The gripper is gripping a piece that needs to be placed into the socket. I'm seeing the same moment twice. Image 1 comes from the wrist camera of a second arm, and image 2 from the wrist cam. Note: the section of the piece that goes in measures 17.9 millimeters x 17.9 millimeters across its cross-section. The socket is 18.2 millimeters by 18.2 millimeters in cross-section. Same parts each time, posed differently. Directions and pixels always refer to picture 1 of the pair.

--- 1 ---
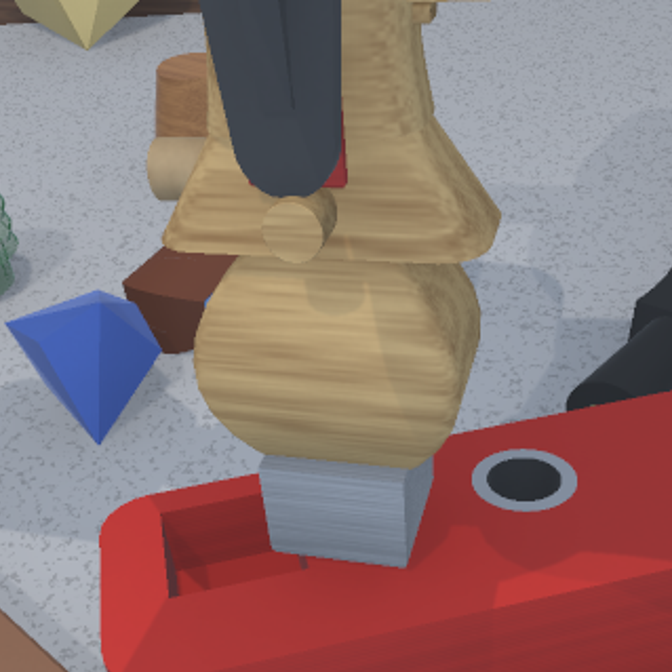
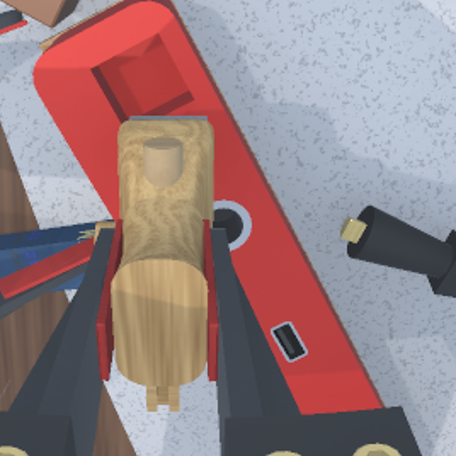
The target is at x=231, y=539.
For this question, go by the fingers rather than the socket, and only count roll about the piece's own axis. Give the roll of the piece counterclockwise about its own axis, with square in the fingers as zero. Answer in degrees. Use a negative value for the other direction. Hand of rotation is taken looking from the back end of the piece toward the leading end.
0

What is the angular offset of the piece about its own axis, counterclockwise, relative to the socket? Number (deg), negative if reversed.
-28

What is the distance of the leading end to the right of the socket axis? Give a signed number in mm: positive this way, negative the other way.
17.1

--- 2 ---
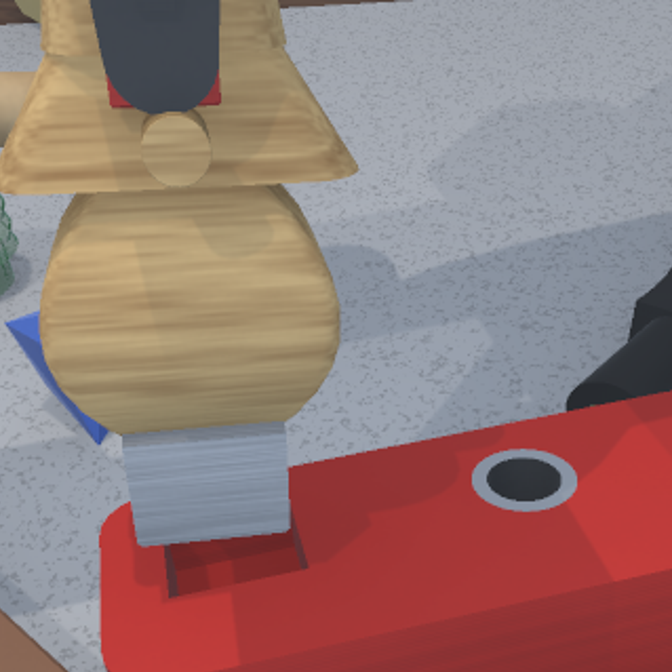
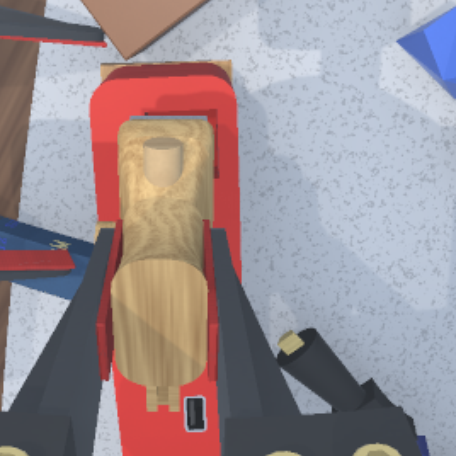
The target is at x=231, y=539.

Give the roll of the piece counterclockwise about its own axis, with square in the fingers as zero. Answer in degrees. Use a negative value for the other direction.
0

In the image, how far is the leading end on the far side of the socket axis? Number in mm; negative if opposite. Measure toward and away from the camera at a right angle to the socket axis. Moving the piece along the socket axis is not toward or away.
-2.9

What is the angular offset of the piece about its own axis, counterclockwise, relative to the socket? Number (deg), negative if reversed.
-3

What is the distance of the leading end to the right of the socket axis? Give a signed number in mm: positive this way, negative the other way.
-1.4

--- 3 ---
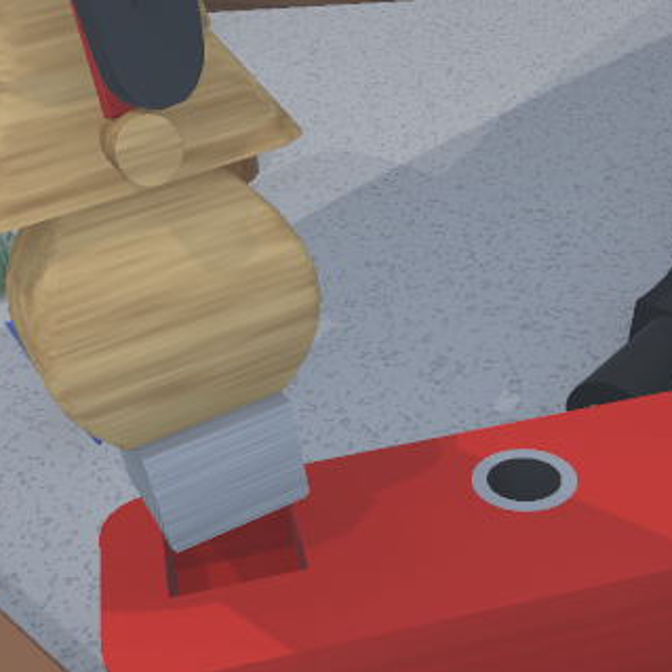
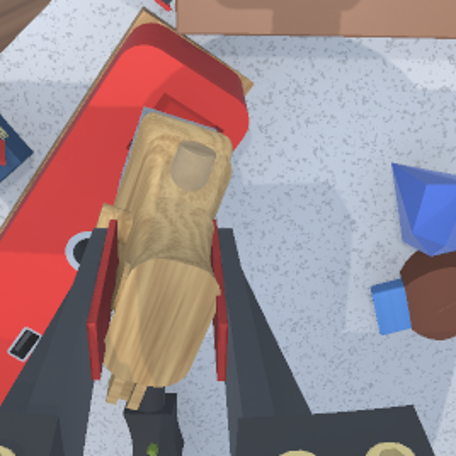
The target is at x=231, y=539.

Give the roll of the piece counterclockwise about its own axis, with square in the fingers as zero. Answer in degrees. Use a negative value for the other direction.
-19

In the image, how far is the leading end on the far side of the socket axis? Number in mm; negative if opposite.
-1.6

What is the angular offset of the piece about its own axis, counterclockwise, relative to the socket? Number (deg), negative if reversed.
15

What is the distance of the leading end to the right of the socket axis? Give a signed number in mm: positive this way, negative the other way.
-0.3

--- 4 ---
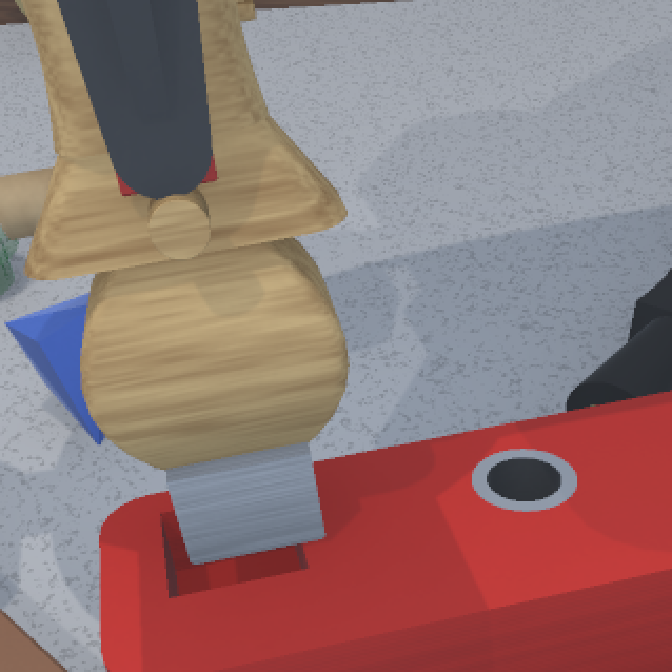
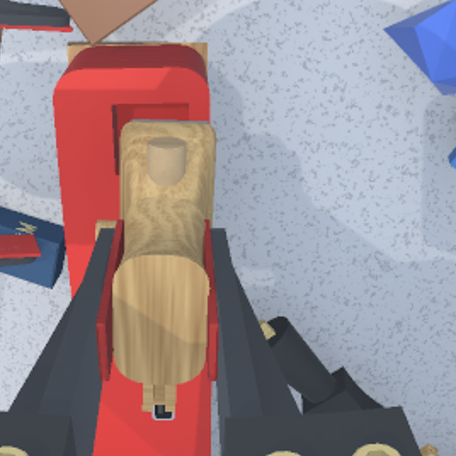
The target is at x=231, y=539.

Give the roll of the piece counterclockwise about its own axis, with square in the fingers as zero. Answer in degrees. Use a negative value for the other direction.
-2

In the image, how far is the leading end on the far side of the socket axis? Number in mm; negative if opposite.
4.3

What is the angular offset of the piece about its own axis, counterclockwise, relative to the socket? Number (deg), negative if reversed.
-3

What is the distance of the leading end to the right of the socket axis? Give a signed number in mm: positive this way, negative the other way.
3.7

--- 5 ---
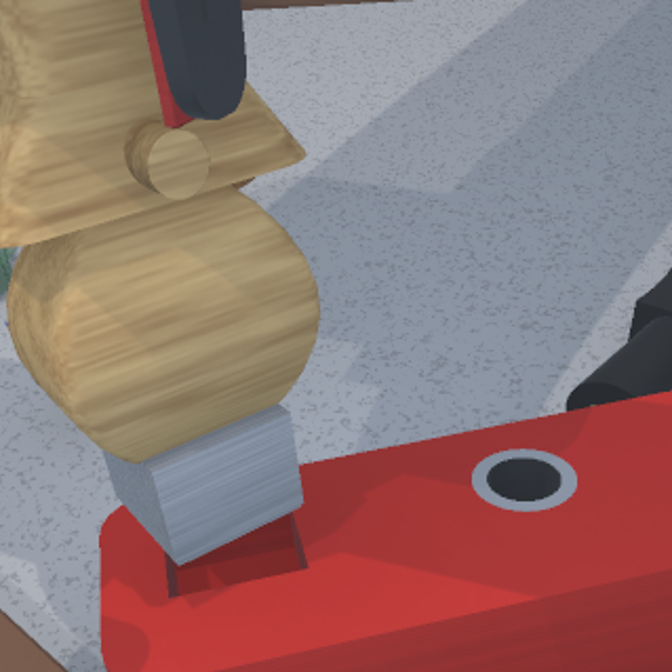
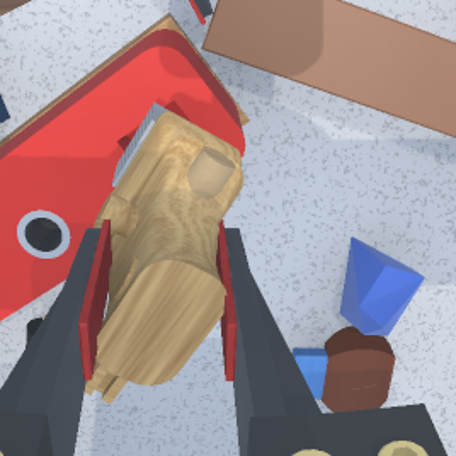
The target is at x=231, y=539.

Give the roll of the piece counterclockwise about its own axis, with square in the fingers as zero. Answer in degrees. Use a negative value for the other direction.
-31

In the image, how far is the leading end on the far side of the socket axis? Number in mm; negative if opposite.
-1.5

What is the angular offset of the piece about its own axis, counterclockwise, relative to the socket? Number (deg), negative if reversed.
22

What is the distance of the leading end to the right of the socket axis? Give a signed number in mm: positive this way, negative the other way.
-1.8
